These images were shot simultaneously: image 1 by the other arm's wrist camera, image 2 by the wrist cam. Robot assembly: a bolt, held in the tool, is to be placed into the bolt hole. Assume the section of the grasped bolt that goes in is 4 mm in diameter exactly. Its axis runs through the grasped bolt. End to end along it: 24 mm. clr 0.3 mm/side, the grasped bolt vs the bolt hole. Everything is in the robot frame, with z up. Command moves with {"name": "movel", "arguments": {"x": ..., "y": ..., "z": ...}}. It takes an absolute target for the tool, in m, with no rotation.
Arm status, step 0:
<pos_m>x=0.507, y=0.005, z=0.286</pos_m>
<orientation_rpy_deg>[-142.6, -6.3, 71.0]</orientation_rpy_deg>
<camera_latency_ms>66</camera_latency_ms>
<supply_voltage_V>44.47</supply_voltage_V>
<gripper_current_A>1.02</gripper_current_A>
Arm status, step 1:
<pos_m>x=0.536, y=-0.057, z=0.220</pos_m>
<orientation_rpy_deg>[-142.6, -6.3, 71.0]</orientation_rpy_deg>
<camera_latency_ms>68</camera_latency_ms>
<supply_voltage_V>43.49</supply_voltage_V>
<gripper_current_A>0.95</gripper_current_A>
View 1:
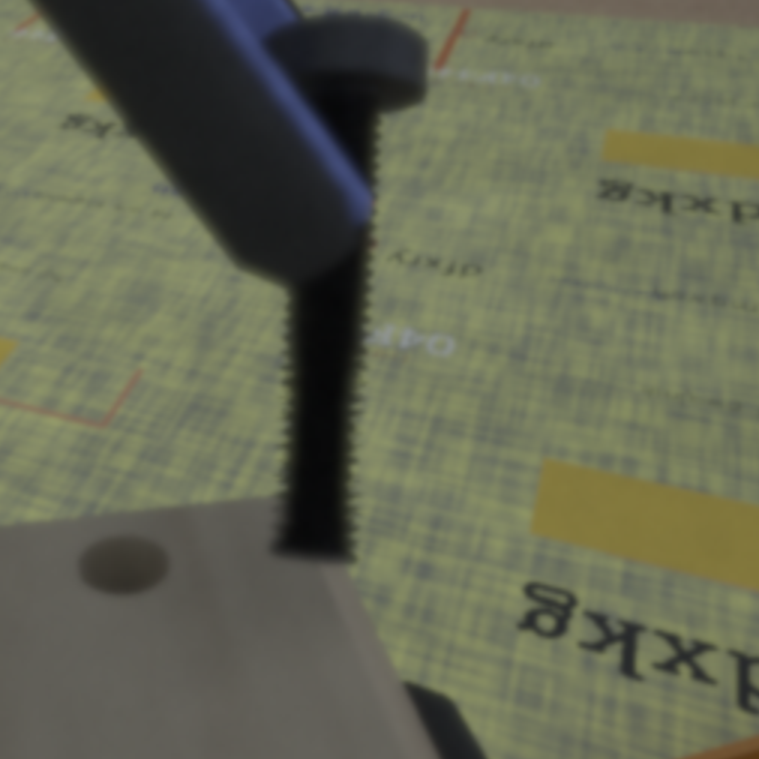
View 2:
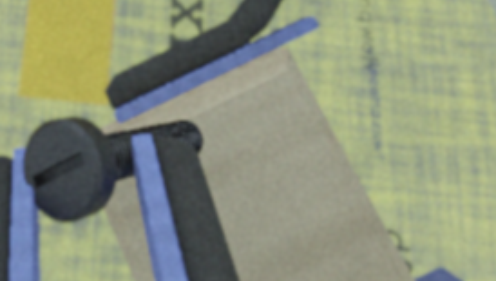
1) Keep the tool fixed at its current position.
{"name": "movel", "arguments": {"x": 0.536, "y": -0.057, "z": 0.220}}
